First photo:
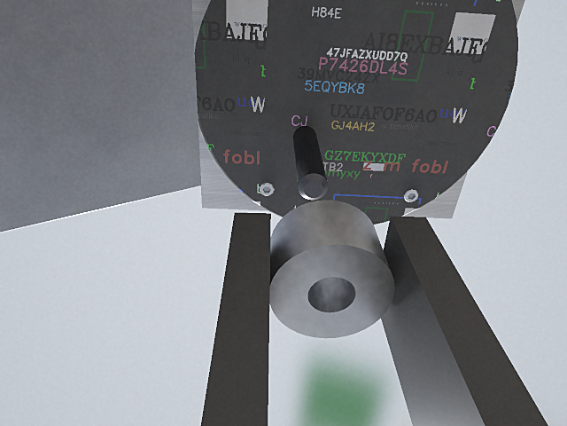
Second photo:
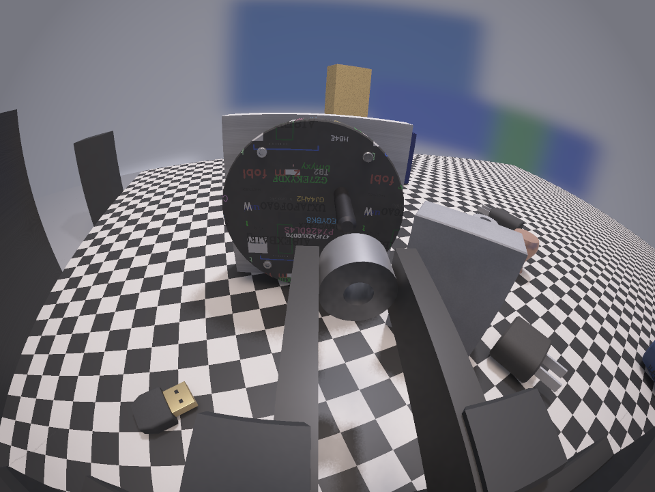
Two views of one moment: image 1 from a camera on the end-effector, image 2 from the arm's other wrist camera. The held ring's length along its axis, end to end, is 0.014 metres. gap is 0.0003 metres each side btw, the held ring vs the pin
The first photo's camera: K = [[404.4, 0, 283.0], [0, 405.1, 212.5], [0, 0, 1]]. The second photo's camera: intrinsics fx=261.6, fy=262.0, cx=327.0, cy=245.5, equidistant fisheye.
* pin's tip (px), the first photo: x=313, y=189
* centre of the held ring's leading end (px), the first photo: x=323, y=245
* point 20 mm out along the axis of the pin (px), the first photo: x=321, y=237
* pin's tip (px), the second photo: x=347, y=226
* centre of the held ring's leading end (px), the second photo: x=353, y=263
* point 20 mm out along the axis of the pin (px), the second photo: x=352, y=256
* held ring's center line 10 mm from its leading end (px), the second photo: x=357, y=284
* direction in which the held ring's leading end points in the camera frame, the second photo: [-0.02, -0.53, 0.85]
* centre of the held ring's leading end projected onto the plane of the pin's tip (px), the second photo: x=347, y=227
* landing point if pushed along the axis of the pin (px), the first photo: x=313, y=188
